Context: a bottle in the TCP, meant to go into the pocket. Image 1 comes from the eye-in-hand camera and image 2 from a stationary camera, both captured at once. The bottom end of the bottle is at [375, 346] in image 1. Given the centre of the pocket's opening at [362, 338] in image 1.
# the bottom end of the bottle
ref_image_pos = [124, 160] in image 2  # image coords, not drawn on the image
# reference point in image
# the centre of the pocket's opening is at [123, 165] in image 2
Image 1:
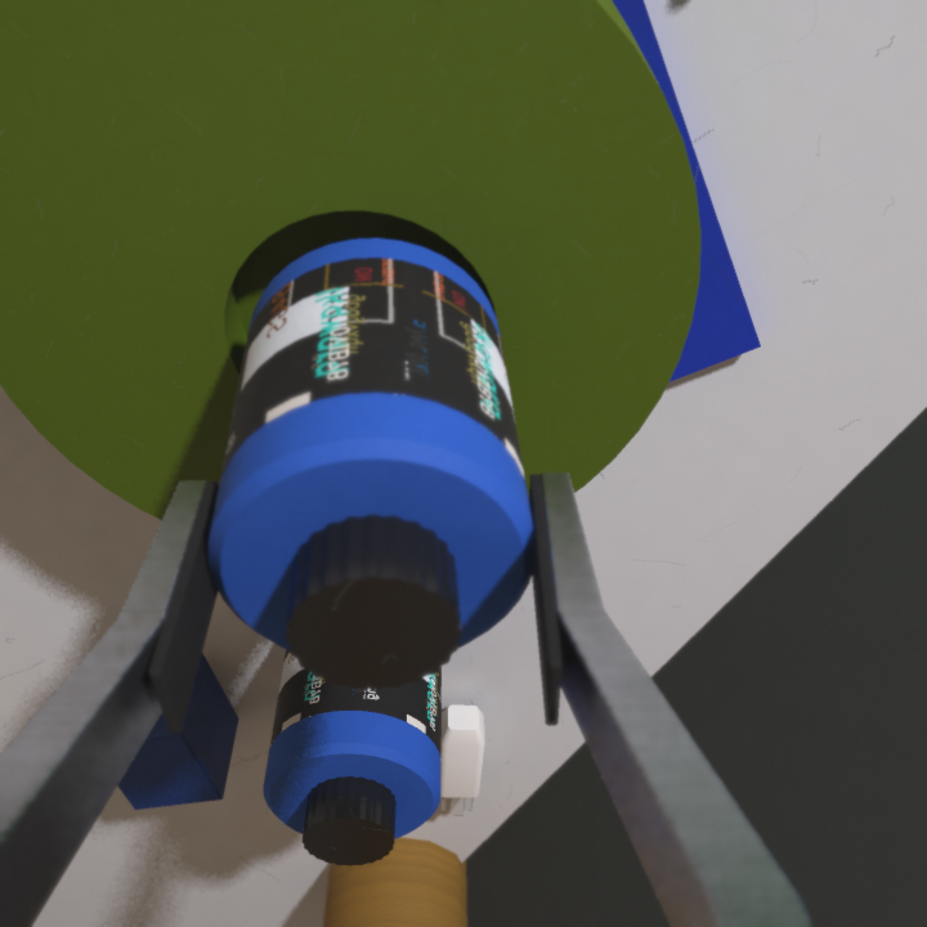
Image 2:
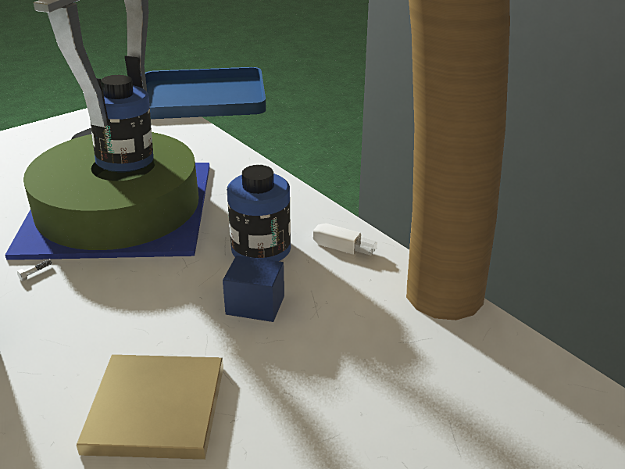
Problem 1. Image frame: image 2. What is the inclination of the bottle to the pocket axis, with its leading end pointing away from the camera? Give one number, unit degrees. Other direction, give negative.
-1
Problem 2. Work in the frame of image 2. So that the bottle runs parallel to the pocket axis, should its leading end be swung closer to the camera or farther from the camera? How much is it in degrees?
1° farther
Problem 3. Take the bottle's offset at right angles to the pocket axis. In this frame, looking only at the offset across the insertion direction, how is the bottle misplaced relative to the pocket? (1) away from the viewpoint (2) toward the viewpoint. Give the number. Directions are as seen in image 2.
1
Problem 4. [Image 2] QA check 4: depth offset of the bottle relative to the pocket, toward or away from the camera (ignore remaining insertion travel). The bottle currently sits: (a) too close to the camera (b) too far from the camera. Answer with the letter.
b
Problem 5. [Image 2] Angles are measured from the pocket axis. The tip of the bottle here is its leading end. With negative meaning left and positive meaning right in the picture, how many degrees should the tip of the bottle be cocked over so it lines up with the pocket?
3°
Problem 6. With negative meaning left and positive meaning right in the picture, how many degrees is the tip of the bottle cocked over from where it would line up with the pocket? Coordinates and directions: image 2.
-3°
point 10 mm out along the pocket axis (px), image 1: [358, 365]
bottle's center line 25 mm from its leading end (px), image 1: [375, 425]
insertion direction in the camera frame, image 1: [-0.01, -0.63, 0.78]
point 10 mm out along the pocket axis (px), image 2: [121, 155]
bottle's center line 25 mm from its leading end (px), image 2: [122, 134]
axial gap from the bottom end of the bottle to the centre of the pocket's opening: 3.3 mm
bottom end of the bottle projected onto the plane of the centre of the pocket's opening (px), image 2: [125, 163]
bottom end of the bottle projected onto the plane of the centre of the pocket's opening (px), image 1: [376, 337]
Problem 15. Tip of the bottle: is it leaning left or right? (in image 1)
Left.
